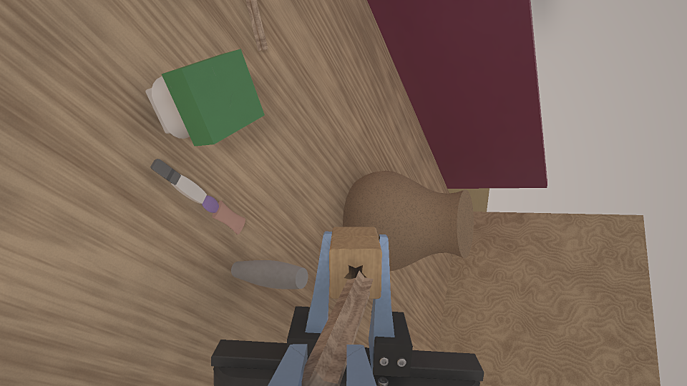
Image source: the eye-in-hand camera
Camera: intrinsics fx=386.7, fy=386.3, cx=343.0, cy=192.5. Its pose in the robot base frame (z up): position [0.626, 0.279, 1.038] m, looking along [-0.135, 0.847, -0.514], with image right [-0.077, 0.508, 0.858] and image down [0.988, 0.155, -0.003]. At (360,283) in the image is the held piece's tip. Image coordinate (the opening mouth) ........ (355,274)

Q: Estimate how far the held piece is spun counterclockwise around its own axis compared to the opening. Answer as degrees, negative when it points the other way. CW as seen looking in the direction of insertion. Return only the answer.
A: -29
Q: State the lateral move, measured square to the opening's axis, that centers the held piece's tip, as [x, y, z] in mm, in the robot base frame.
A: [8.6, 2.3, -1.9]
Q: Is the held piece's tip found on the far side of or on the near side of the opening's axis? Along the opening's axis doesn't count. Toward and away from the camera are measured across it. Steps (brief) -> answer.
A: Tip at (360,283), opening at (355,274)
Gap along the axis ≈ 28.4 mm
Pushed straight in, it lands at (358,253)
Its miss has a component of 20.9 px to the near side
Scale that way ≈ 2.34 px/mm
Offset = 20.9 / 2.34 = 8.9 mm
=> Near side
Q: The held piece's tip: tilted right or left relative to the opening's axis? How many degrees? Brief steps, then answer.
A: Tip at (360,283)
30 mm back along its center line: (340,332)
If it were straight, that would be at (364,333)
The difference has a component of 24.0 px left
At about 3.95 px/mm, that's 24.0 / 3.95 = 6.1 mm
Its back end leans asin(6.1 / 30) = 12° that way, so its tip points right
=> 12 deg right
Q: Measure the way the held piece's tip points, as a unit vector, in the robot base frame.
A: [-0.34, 0.89, -0.31]
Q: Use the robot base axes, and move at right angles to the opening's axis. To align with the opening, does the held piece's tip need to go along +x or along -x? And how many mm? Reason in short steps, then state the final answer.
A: Move right ≈ -1.8 mm, along [-0.13, 0.48, 0.87]
Move to the far side ≈ 8.9 mm, along [0.94, 0.35, -0.05]
x: -1.8 × -0.13 + 8.9 × 0.94 = 8.6 mm
=> 8.6 mm +x
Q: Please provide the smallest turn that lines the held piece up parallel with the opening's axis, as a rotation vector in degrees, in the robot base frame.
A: [-11, -4, 1]
